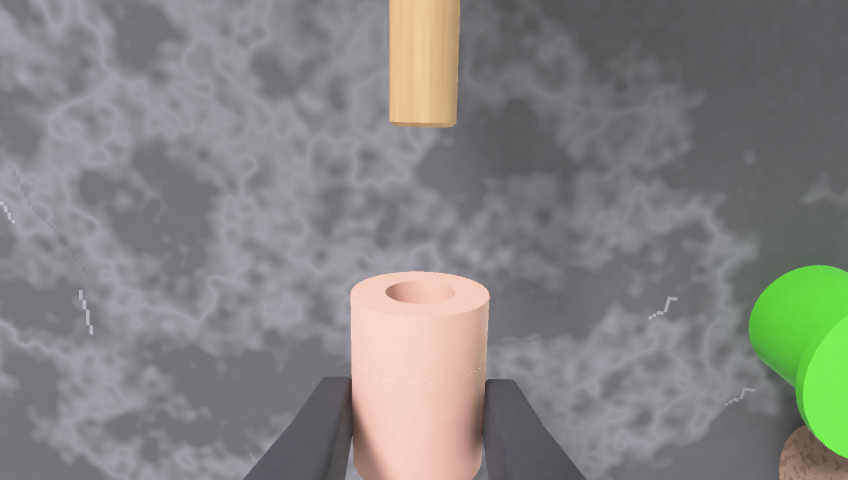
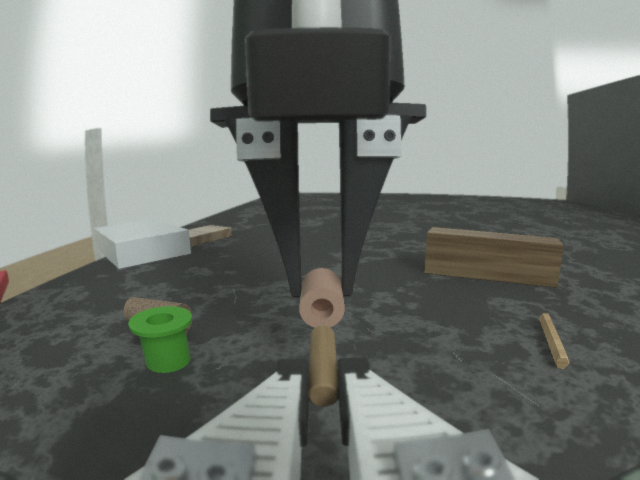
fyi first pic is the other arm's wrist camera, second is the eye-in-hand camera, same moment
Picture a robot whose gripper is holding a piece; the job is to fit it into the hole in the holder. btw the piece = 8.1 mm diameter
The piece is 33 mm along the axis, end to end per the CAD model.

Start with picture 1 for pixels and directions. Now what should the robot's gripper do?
It's lined up and straight, so slide it straight in.
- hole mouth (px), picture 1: (420, 291)
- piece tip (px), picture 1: (422, 126)
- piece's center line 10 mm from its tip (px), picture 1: (424, 38)
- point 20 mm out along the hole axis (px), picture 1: (422, 135)
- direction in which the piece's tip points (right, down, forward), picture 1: [-0.02, 0.97, 0.24]
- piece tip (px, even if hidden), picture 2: (322, 335)
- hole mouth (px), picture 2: (322, 308)
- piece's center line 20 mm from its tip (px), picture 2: (323, 368)
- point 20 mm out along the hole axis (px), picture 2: (322, 333)
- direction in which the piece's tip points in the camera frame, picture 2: [0.00, -0.24, 0.97]
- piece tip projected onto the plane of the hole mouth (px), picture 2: (322, 308)
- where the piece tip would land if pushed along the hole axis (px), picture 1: (420, 291)
